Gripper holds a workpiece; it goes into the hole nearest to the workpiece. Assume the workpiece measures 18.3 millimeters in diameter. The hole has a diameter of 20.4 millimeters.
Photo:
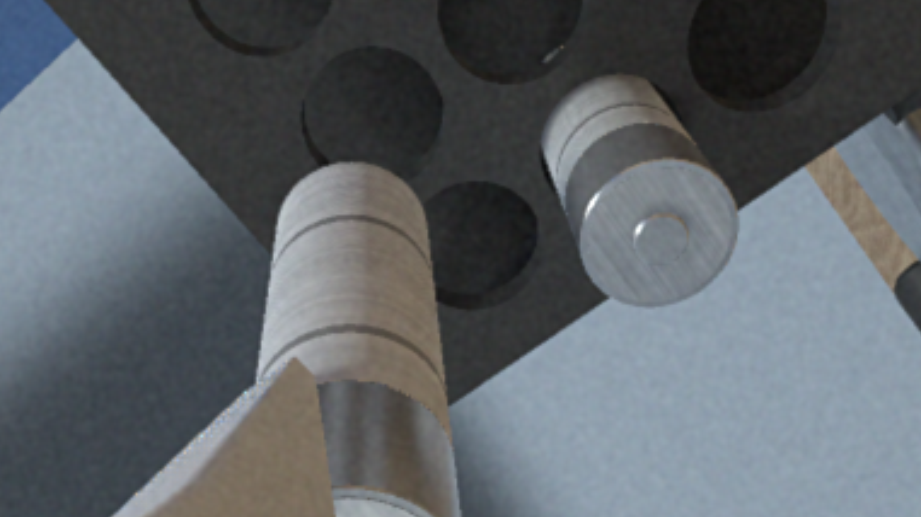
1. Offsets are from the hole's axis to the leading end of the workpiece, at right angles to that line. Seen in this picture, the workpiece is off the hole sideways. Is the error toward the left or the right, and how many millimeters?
Toward the left, 1.5 mm
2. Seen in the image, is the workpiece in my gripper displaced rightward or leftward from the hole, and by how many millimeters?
Leftward, 1.5 mm
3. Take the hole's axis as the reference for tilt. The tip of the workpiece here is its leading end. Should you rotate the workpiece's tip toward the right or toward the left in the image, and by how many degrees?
Toward the right, 2°
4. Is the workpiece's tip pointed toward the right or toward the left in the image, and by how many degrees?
Toward the left, 2°
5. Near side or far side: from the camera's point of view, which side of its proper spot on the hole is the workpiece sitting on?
Far side
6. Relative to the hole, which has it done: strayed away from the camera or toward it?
away
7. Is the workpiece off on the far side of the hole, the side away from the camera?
Yes
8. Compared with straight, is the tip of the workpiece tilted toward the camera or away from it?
The tip is tilted 4° toward the camera.
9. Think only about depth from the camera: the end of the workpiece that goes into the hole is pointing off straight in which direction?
Toward the camera
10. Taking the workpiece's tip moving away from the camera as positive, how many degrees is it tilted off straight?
-4°
